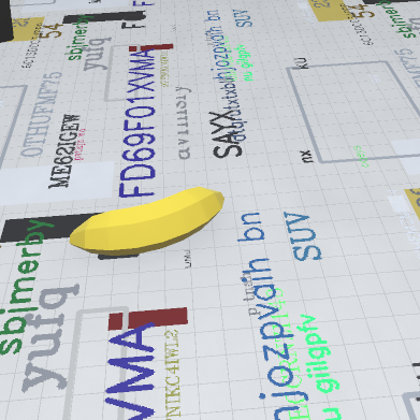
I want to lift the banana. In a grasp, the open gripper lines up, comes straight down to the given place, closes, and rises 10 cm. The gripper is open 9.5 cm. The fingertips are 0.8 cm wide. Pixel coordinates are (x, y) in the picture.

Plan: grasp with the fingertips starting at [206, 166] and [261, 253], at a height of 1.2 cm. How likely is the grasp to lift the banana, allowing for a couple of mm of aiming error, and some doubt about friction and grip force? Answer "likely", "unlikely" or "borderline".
unlikely
